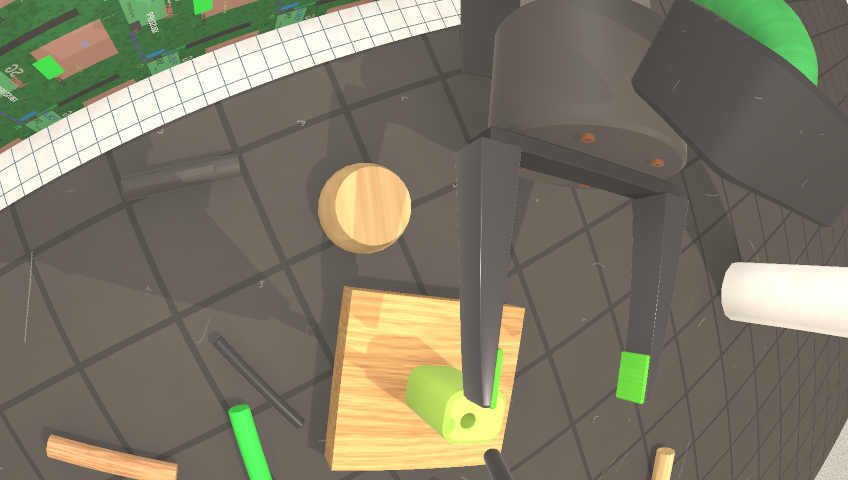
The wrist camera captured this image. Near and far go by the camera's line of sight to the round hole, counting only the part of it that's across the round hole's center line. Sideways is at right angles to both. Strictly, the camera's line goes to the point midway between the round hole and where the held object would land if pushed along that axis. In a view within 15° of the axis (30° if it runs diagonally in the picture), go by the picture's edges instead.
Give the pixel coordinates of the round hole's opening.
(468, 421)
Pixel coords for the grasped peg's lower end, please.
(491, 455)
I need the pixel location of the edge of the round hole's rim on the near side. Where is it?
(463, 417)
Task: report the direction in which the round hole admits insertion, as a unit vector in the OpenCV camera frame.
[-0.38, -0.01, 0.92]
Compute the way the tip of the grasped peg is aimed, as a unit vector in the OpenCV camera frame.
[-0.04, 0.03, 1.00]
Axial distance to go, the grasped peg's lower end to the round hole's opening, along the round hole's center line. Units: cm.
1.65 cm
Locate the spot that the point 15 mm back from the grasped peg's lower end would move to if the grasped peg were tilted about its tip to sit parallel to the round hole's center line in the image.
(515, 473)
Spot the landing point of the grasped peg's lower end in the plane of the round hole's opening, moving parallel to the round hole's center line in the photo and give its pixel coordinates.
(469, 438)
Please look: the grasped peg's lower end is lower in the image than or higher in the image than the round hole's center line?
Lower
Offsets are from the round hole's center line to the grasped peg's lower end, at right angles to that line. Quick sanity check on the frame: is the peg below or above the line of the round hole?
Below
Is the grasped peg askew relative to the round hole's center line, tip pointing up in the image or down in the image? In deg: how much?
Up, 11 degrees
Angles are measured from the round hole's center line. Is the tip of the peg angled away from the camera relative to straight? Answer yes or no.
yes
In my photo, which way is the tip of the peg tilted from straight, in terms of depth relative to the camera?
Away from the camera
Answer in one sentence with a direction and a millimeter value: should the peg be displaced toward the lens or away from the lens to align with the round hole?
It should be displaced 5.2 mm toward the lens.
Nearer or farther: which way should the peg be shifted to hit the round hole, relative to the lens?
Nearer
